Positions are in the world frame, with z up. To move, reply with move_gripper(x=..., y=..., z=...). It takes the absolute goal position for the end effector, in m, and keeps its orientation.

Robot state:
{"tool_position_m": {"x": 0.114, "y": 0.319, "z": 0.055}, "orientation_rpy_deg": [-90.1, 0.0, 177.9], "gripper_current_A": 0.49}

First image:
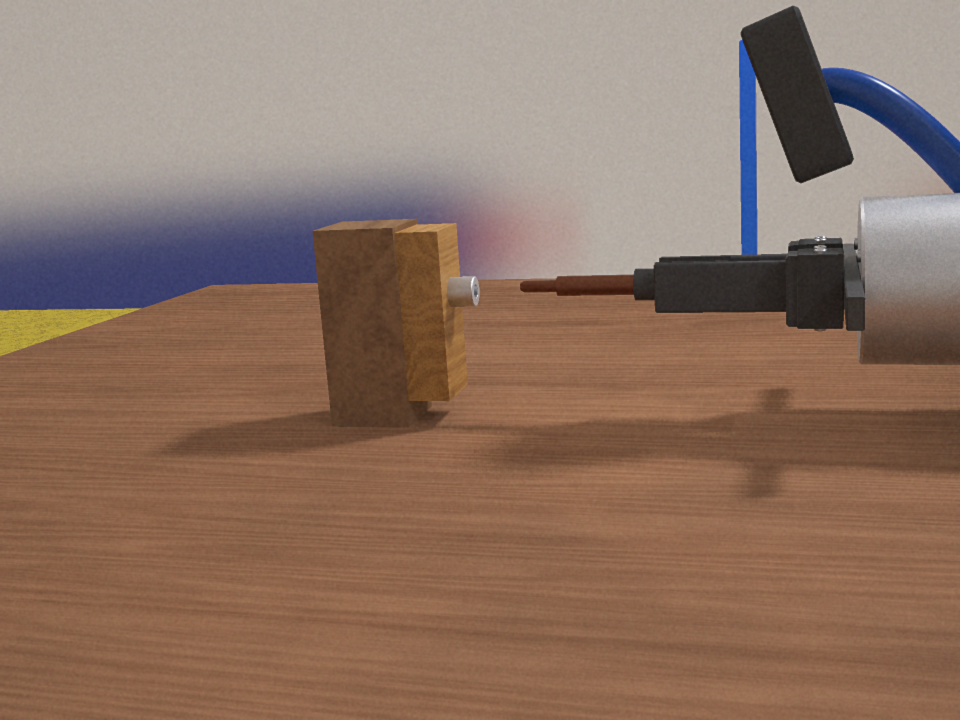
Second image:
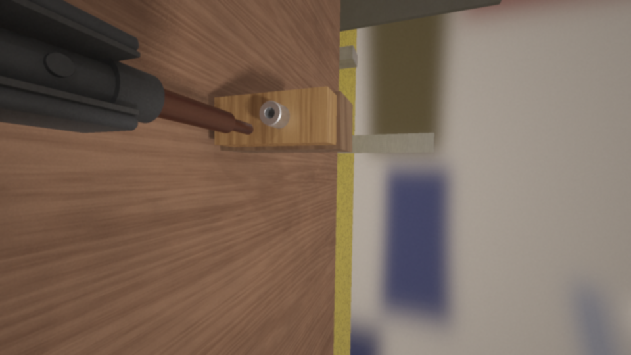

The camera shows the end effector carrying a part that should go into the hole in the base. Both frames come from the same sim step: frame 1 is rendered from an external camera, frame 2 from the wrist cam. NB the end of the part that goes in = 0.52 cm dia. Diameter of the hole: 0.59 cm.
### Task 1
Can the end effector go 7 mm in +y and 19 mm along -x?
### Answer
move_gripper(x=0.095, y=0.326, z=0.055)
